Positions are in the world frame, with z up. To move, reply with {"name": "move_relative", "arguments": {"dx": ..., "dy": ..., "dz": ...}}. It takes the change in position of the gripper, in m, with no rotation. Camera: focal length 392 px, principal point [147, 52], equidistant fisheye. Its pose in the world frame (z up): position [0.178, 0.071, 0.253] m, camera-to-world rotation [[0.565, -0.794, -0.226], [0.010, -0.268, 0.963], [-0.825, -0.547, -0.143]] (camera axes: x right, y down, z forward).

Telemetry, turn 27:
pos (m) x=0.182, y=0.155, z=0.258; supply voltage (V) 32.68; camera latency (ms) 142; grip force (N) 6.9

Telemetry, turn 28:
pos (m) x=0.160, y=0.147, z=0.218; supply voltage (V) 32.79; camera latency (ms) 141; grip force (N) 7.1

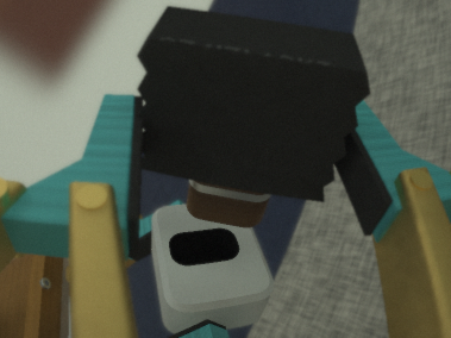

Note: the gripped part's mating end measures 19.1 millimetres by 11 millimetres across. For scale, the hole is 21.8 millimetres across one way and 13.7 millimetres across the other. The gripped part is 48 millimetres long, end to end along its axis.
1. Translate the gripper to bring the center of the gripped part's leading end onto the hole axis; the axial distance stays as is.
{"name": "move_relative", "arguments": {"dx": 0.000, "dy": 0.010, "dz": 0.002}}
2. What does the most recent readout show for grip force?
7.1 N
